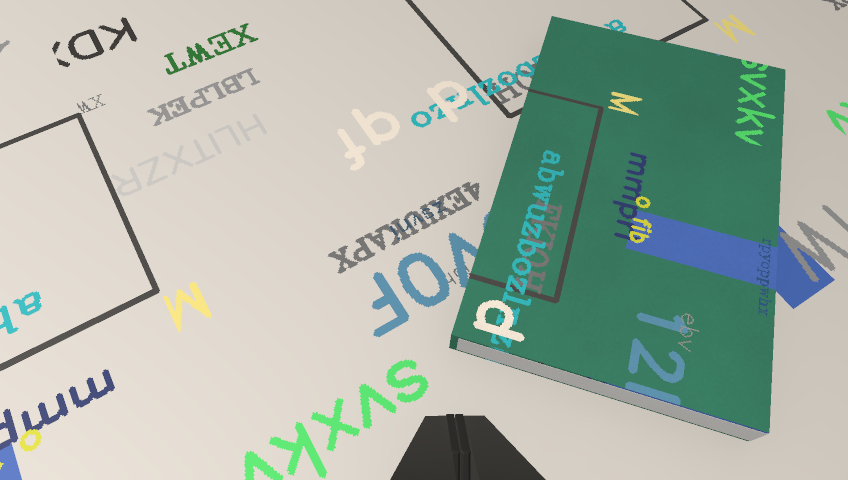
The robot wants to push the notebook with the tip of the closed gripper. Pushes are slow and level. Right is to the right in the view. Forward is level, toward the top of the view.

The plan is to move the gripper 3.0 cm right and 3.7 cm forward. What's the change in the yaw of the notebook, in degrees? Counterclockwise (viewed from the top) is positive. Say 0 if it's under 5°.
0

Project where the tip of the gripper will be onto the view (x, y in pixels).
(555, 294)

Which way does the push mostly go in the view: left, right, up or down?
up
